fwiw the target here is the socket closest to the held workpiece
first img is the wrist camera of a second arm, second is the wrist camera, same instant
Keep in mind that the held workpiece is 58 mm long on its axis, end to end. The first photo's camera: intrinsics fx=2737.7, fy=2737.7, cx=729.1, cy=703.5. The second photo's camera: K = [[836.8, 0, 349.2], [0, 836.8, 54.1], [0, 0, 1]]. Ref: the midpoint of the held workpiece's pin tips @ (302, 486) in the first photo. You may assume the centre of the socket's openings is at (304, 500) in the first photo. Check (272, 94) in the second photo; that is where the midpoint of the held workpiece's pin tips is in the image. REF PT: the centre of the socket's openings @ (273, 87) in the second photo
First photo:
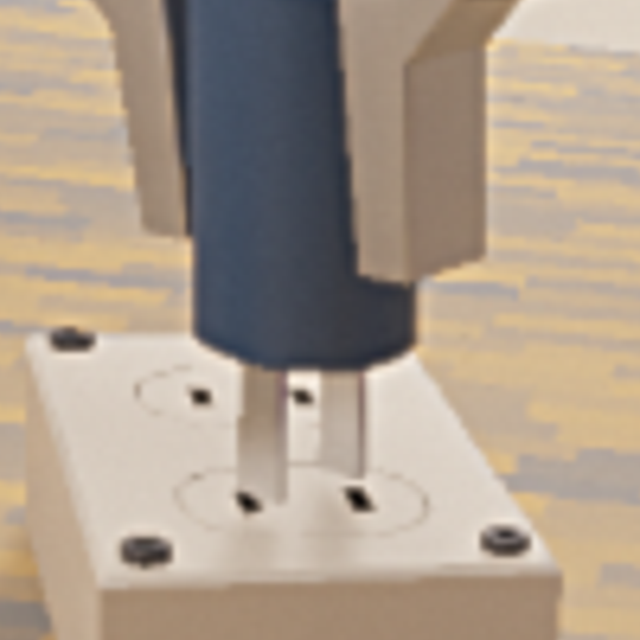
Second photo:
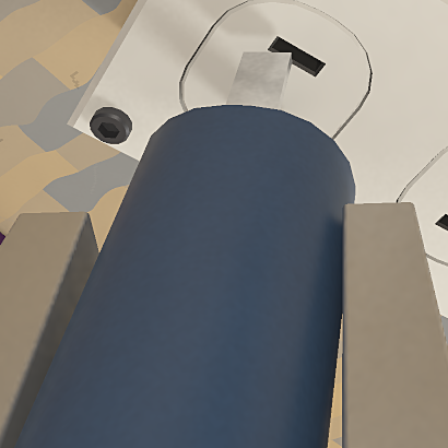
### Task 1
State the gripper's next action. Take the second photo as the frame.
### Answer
Roll the held workpiece 35° clockwise, as seen from its tail end. Then slide it straight in.

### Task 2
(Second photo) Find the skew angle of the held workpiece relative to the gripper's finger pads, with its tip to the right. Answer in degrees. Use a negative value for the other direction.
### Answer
+5

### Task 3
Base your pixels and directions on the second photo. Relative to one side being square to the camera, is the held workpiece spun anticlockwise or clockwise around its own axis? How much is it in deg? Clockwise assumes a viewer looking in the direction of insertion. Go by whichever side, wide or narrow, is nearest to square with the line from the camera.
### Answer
17° anticlockwise

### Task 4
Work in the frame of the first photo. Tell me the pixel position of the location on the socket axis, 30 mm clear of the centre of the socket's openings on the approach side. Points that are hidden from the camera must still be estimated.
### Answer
(313, 245)

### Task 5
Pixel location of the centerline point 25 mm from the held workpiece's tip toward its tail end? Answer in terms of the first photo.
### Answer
(306, 274)

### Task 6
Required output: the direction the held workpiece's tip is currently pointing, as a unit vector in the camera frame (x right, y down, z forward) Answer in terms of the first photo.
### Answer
[-0.08, 0.91, 0.42]

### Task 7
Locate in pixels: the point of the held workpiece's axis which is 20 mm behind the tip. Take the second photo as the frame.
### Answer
(244, 197)

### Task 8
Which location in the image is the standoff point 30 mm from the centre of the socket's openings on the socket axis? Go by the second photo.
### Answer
(225, 254)

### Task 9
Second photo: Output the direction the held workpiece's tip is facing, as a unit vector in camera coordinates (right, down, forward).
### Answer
[0.08, -0.56, 0.83]

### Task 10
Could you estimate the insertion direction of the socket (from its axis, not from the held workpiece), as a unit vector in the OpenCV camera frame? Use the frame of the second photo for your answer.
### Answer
[0.10, -0.57, 0.82]

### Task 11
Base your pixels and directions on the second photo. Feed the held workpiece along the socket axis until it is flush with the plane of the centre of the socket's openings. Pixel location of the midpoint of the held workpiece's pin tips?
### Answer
(274, 87)

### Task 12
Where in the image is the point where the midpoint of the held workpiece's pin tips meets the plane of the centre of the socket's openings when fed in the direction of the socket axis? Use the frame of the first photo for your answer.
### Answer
(302, 499)
